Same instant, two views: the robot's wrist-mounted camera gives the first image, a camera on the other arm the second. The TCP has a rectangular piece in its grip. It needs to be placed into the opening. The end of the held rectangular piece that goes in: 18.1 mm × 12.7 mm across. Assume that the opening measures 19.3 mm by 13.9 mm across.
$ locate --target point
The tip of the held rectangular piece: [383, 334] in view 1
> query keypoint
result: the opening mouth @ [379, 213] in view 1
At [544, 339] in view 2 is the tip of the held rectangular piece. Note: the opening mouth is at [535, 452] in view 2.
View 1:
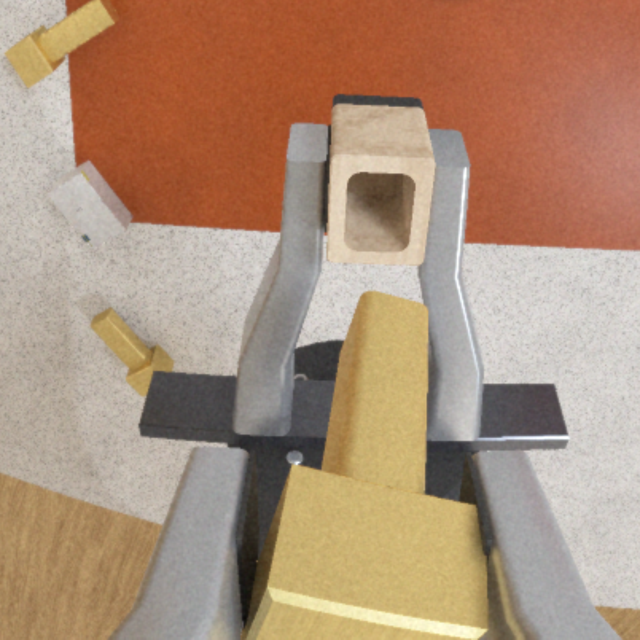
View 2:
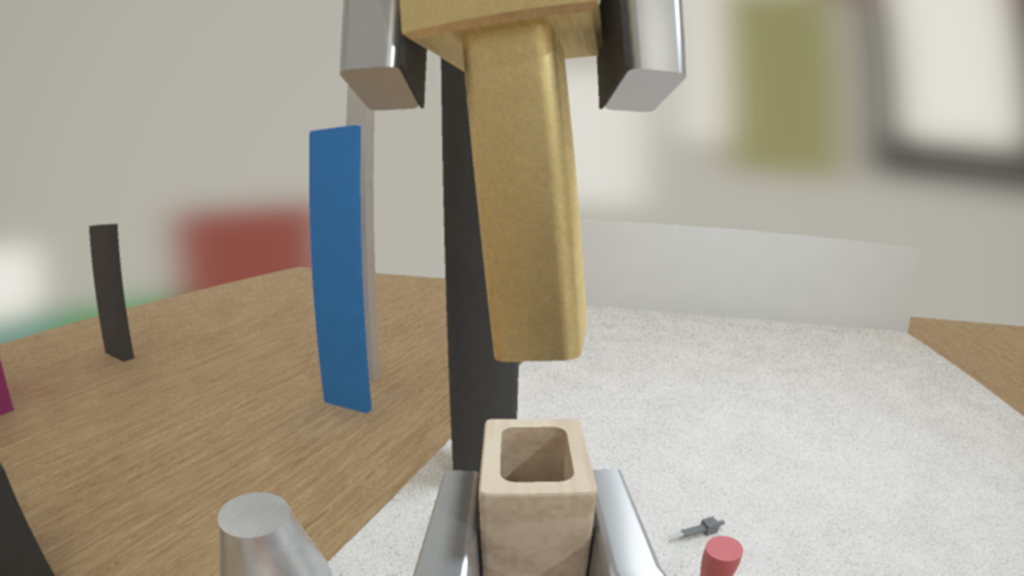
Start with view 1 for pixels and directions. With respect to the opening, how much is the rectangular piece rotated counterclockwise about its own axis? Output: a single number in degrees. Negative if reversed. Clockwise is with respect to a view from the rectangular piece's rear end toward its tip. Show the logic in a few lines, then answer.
Across its tip, its midline runs from [349, 325] to [416, 343]
Matched to the opening, that would run from [348, 331] to [417, 337]
So it's rolled about 12° clockwise
=> -12

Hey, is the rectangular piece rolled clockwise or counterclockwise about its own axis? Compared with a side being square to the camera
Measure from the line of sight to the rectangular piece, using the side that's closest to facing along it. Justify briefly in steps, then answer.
Across its tip, its midline runs from [349, 325] to [416, 343]
Square to the camera, that would run from [348, 331] to [417, 337]
So it's rolled about 13° clockwise
=> Clockwise

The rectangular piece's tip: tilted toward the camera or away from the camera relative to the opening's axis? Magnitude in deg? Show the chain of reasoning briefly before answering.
If it were straight, the rectangular piece would be seen about 42° from end-on
It's seen about 39° from end-on
Its rear end leans 42 - 39 = 3° toward the camera, so its tip points away from the camera
=> 3° away

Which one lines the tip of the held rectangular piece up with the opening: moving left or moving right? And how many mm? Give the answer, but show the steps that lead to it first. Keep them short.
Tip at [383, 334], opening at [379, 213]
Gap along the axis ≈ 27.4 mm
Pushed straight in, it lands at [378, 248]
Its miss has a component of 3.0 px left
Scale that way ≈ 4.79 px/mm
Offset = 3.0 / 4.79 = 0.6 mm
=> 0.6 mm right

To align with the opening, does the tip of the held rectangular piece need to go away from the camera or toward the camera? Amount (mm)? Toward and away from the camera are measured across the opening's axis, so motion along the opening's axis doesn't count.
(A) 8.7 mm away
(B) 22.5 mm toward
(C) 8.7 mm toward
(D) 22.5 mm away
C

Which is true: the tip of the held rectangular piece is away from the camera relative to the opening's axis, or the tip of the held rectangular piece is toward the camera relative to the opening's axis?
Away

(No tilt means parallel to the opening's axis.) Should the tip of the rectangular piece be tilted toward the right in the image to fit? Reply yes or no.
no

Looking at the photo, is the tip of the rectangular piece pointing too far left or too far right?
It's pointing too far right.

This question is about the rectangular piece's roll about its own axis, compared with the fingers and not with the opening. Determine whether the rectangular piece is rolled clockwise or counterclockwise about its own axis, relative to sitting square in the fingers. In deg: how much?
13° clockwise
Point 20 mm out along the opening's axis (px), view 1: [382, 272]
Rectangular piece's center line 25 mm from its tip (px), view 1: [373, 433]
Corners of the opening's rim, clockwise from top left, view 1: [347, 171], [416, 174], [408, 253], [343, 250]
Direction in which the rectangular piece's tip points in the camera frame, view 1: [0.11, -0.46, 0.88]
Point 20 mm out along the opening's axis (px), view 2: [537, 360]
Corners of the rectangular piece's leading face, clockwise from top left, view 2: [516, 323], [588, 320], [580, 360], [490, 361]
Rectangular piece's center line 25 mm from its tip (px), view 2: [530, 177]
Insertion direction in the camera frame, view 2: [0.00, 0.97, 0.26]
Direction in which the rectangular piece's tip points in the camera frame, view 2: [0.10, 0.97, 0.22]
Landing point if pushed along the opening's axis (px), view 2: [539, 478]

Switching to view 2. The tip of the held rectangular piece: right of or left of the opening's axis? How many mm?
1.0 mm right
